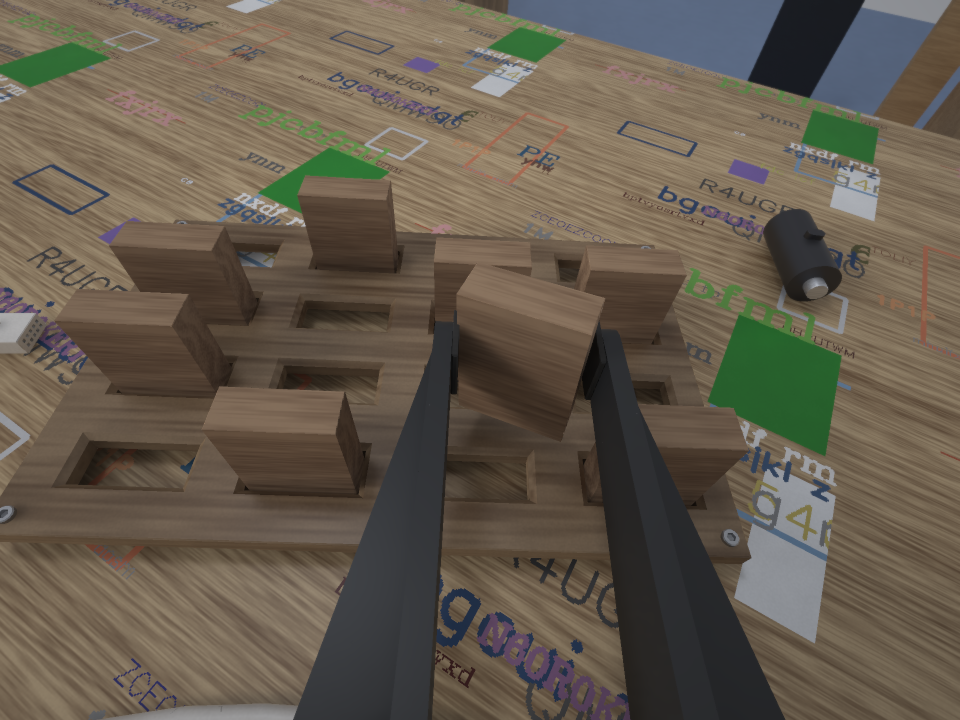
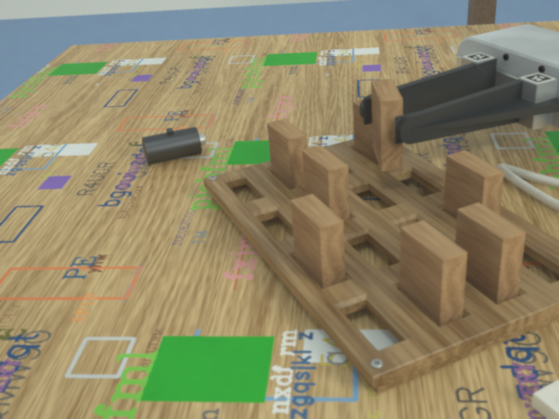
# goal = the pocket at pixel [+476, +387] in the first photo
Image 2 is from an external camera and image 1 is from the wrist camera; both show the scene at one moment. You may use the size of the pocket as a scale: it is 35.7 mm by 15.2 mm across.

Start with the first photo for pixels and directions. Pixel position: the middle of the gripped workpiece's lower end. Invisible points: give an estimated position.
(515,407)

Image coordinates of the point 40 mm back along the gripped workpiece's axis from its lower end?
(527,319)

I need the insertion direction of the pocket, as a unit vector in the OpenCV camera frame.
[-0.06, 0.61, 0.79]

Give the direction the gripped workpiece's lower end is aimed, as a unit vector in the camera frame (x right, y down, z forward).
[-0.02, 0.64, 0.77]

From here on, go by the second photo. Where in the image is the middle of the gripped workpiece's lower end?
(387,158)

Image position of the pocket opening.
(373,194)

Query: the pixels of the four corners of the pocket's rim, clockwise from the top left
(349,186), (369,180), (398,202), (378,208)

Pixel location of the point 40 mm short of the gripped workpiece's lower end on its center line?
(386,101)

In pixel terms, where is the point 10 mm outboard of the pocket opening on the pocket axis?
(373,180)

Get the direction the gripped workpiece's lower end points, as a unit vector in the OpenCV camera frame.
[0.09, 0.85, 0.53]

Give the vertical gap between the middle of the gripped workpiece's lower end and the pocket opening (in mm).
16 mm

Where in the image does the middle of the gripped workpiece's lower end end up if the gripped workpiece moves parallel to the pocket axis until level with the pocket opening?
(386,180)

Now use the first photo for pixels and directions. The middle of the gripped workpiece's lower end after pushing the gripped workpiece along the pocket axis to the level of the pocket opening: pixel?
(510,431)

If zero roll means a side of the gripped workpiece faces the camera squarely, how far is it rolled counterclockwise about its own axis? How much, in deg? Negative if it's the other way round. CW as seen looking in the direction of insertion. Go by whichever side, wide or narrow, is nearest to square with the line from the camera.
-13

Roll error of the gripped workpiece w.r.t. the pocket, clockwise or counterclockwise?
clockwise

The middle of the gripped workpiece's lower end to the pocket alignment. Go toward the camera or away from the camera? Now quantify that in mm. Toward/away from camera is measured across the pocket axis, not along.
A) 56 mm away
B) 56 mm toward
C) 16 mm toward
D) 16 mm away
D

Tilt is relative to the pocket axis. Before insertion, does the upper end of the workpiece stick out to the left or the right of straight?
left

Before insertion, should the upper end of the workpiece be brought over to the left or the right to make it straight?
right

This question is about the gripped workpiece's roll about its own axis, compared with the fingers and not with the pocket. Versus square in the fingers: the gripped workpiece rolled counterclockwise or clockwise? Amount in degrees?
clockwise, 22 deg

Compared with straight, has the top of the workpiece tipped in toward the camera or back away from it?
It has tipped 2 degrees back away from the camera.

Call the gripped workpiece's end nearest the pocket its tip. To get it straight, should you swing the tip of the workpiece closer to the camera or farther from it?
farther
